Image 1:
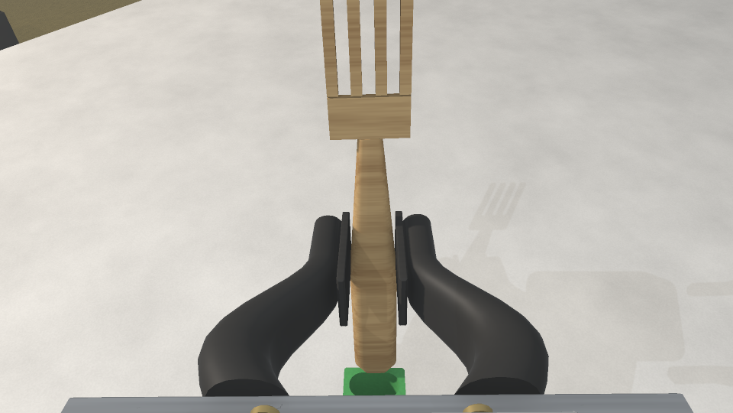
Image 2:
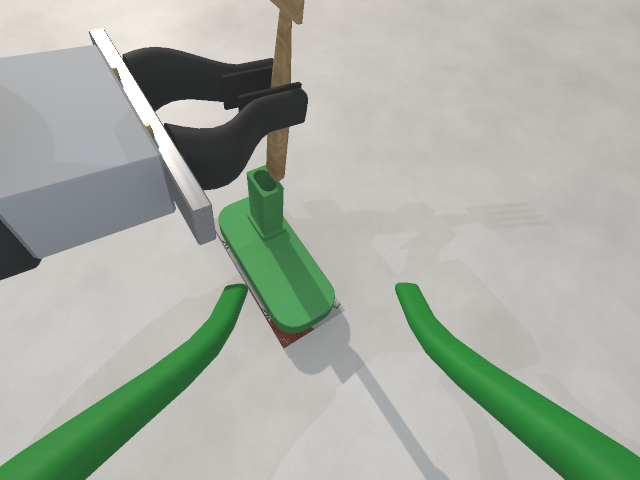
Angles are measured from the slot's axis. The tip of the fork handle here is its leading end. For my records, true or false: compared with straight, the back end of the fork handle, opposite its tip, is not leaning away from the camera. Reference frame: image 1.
False
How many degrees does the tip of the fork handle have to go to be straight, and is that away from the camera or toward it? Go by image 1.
4°, away from the camera
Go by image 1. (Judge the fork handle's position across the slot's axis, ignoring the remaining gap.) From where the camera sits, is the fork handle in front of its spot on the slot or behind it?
behind
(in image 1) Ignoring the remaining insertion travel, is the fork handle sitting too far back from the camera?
Yes.
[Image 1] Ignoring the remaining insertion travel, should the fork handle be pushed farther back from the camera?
No.
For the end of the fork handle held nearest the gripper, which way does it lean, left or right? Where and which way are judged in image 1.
left
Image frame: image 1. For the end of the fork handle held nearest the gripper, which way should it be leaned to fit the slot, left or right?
right
